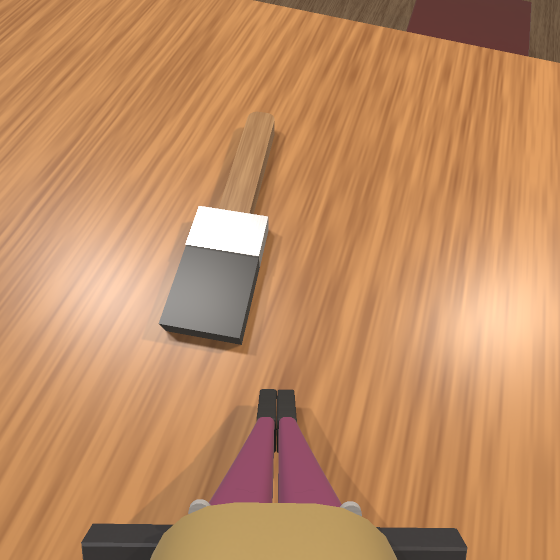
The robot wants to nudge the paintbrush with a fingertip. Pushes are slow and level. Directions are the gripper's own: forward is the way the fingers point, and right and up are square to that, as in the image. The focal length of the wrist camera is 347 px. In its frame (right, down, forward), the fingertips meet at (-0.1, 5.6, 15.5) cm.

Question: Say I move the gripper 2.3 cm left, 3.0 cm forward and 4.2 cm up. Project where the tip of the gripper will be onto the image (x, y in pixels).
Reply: (233, 295)

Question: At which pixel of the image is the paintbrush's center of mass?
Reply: (232, 225)

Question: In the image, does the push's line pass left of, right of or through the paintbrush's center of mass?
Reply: Left of it

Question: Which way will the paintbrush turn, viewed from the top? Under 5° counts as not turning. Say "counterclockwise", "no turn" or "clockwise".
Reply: clockwise

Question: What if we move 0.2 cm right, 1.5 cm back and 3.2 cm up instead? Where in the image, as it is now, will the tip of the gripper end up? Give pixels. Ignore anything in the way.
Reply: (283, 350)

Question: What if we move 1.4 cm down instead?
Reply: (276, 432)
